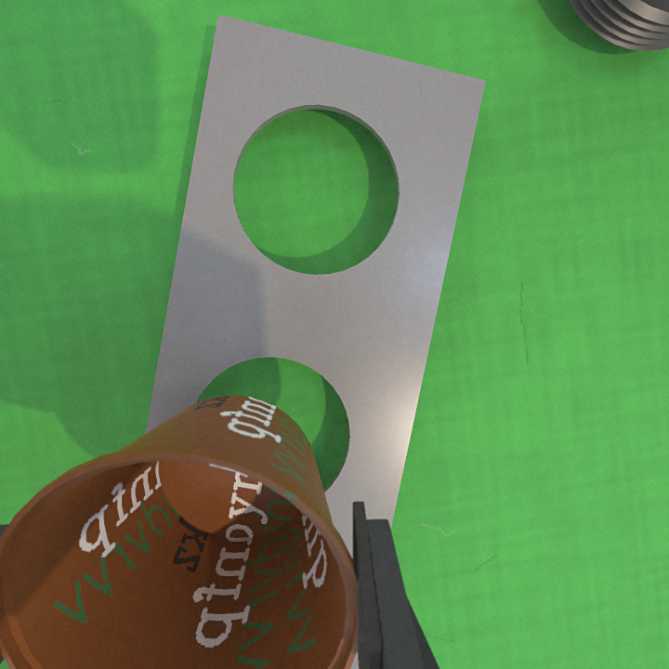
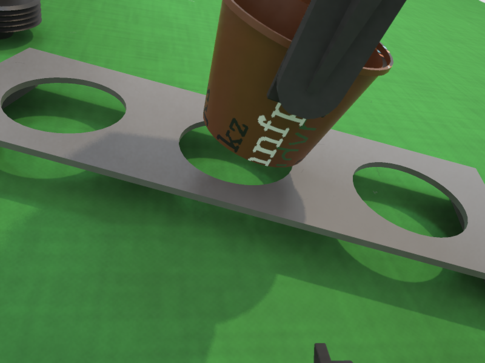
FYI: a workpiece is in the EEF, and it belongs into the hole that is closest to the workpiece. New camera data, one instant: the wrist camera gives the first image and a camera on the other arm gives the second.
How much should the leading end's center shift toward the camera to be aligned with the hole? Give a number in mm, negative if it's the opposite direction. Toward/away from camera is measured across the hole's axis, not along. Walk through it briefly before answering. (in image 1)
Image 1: leading end at (236, 469), hole at (269, 437)
Image 2: leading end at (255, 130), hole at (237, 149)
Let g be the gap along the axis, d the offset away from image 1's camera, and s the offset to the right in image 1
s ≈ -5.8 mm
In image 1 it looks 10.2 mm out along the axis: 0.31 g + 0.95 d + 0.07 s = 10.2
In image 2 it looks 8.6 mm out along the axis: 0.85 g - 0.1 d + 0.51 s = 8.6
Solving: g = 14.4 mm, d = 6.5 mm
=> 6.5
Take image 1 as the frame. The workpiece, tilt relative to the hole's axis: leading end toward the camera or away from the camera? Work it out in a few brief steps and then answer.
If it were straight, the workpiece would be seen about 23° from end-on
It's seen about 33° from end-on
Its tail end leans 33 - 23 = 10° away from the camera, so its leading end points toward the camera
=> toward
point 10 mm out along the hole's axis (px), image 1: (266, 448)
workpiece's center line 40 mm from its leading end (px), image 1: (186, 596)
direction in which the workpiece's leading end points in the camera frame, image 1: [-0.01, -0.23, 0.97]
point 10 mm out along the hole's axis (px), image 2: (242, 128)
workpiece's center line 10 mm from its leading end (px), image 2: (266, 108)
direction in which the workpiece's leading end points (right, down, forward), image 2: [-0.37, 0.73, 0.58]
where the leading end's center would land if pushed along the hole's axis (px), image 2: (247, 161)
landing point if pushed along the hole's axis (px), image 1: (244, 451)
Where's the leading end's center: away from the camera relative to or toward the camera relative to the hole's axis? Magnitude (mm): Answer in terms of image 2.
toward, 6.9 mm
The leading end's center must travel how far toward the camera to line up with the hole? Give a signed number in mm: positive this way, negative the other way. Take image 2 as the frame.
-6.9
